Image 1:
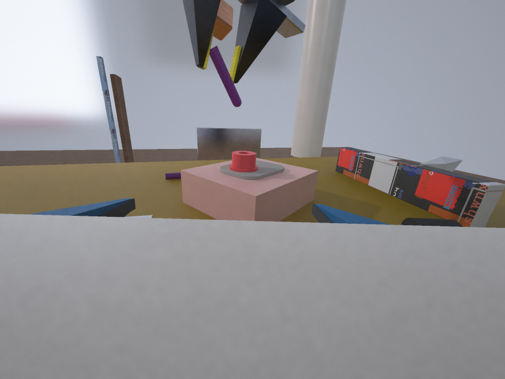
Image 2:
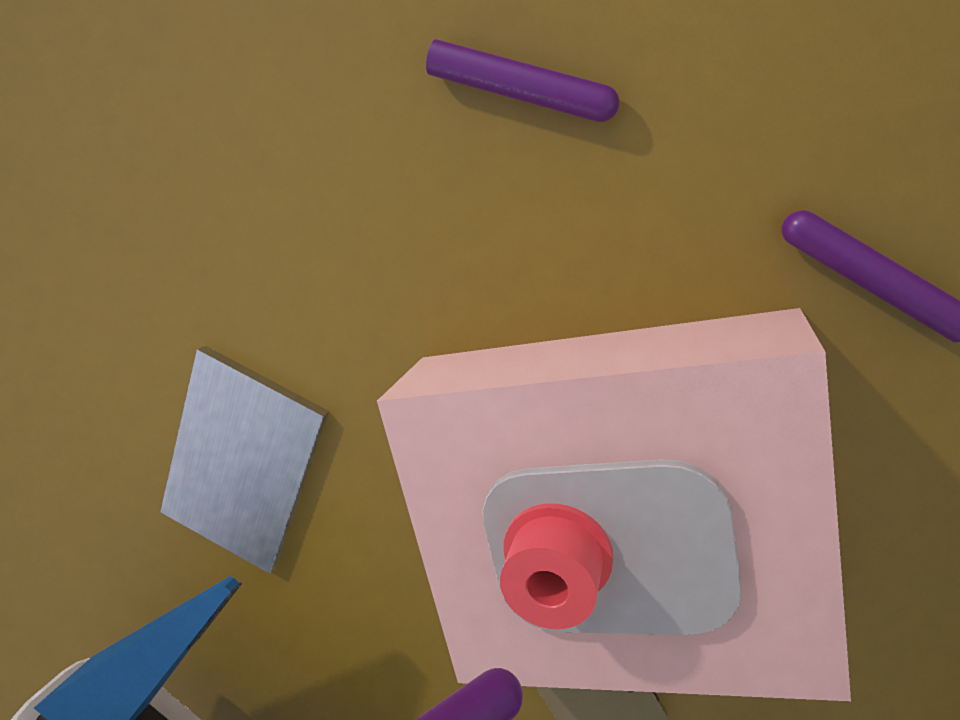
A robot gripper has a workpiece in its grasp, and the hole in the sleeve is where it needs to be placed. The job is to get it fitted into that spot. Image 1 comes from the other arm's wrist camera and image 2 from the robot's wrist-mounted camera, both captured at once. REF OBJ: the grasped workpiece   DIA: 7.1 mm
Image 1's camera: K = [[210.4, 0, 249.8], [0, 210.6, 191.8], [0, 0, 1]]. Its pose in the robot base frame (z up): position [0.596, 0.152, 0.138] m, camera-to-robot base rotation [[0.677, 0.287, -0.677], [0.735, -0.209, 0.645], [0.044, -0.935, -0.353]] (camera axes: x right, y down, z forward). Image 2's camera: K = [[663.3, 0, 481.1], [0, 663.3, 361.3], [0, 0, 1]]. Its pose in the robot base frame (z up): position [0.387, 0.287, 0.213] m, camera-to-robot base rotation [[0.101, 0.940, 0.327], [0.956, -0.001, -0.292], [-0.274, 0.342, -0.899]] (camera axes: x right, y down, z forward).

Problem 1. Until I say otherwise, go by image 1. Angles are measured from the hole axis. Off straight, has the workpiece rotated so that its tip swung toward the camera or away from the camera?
Away from the camera

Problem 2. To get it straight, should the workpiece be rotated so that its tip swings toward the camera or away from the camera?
Toward the camera

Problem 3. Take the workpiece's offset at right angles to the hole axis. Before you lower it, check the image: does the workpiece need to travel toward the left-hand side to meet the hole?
No

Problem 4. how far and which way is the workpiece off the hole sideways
5.1 mm left

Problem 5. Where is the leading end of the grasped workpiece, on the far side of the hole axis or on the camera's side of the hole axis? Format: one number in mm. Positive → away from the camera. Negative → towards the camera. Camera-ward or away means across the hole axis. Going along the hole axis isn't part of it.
9.7

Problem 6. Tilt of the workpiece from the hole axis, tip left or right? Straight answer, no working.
Right

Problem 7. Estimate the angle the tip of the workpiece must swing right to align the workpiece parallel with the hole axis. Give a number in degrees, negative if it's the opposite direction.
-27
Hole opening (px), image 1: x=244, y=152
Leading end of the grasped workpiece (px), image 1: x=238, y=106
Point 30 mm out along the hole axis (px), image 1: x=245, y=111
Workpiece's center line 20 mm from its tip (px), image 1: x=226, y=79
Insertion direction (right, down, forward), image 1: [-0.04, 0.93, 0.35]
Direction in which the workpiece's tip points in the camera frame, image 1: [0.40, 0.71, 0.57]
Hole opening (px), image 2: x=547, y=589
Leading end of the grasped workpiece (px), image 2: x=515, y=682
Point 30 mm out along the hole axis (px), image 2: x=511, y=715
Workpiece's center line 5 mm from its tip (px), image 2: x=489, y=701
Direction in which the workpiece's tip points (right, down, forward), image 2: [0.74, -0.21, 0.64]
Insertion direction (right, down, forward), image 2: [0.27, -0.34, 0.90]
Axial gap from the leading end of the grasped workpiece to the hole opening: 33.7 mm
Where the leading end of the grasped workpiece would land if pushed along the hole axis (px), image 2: x=556, y=544
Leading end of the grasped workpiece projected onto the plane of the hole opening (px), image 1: x=237, y=150

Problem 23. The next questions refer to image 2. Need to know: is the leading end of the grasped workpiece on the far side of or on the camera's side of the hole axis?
Camera's side

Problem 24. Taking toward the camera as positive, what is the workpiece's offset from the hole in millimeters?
10.9 mm
